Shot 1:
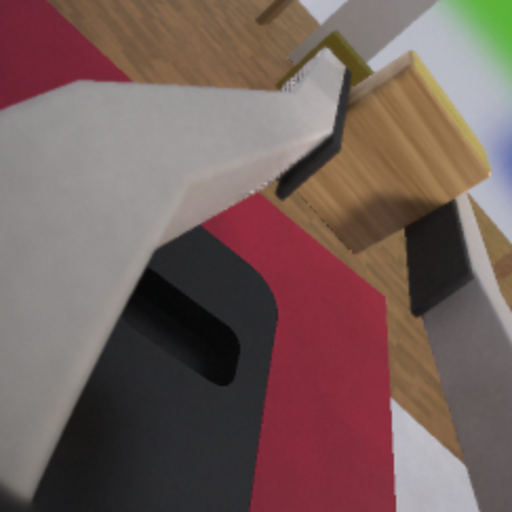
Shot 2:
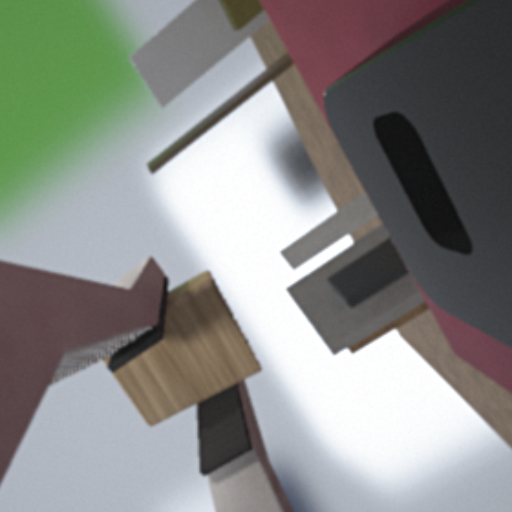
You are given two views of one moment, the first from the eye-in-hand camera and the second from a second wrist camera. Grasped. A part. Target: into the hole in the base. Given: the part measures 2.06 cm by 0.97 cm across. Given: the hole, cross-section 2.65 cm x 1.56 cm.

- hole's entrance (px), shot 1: (182, 326)
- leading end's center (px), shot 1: (318, 197)
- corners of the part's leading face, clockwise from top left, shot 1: (282, 138), (358, 226), (354, 256), (271, 163)
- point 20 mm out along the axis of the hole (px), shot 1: (251, 271)
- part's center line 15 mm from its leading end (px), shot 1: (397, 146)
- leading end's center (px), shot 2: (236, 319)
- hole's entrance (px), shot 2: (421, 186)
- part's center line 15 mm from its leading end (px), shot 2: (167, 356)
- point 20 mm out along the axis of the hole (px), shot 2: (316, 256)
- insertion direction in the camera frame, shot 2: [0.81, -0.54, -0.22]
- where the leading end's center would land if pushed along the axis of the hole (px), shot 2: (422, 196)
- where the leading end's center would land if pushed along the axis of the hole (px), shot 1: (176, 315)
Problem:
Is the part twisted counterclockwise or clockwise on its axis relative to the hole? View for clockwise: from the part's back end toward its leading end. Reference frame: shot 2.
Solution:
clockwise
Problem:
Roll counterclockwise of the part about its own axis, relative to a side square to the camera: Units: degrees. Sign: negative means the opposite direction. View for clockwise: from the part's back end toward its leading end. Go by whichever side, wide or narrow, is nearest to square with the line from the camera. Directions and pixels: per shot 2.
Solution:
-21
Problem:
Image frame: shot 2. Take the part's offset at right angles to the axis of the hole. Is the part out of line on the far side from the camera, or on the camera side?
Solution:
On the far side from the camera, 2 mm.
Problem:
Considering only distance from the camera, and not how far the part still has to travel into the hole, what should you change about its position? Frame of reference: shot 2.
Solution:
Move it closer to the camera
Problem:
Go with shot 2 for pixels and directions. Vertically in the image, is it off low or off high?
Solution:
Low
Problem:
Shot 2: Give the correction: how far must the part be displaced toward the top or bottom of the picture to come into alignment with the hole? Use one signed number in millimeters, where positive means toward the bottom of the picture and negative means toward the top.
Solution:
-1 mm
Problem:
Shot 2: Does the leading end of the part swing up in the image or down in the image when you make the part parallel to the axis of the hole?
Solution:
up
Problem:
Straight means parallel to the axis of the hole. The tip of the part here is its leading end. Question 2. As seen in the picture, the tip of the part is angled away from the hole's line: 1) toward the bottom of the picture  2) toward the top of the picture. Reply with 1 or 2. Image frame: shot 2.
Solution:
1
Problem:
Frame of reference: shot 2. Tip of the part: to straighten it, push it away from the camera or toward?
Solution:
Toward
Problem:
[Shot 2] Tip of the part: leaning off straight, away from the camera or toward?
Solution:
Away
